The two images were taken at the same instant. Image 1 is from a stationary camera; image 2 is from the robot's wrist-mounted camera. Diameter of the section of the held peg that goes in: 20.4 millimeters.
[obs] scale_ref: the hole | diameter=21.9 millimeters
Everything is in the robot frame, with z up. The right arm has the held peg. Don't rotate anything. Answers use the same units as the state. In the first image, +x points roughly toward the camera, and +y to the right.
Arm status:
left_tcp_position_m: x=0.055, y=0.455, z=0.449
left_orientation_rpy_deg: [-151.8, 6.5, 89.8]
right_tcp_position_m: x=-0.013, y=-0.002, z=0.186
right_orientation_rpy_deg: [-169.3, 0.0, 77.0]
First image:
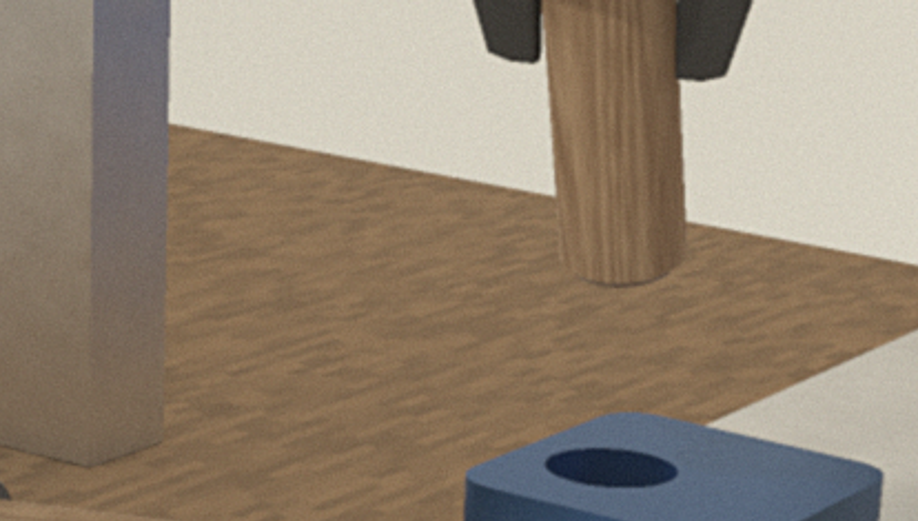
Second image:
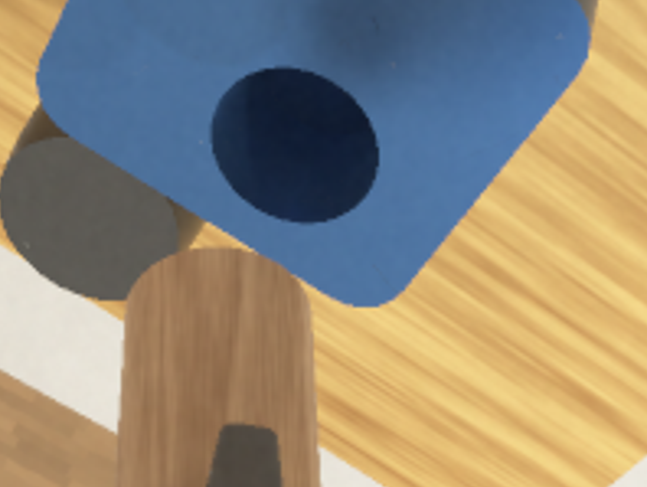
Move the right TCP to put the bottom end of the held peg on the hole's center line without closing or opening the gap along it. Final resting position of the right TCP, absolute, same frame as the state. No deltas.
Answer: x=-0.013, y=-0.002, z=0.186
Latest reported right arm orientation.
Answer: [-169.3, 0.0, 77.0]
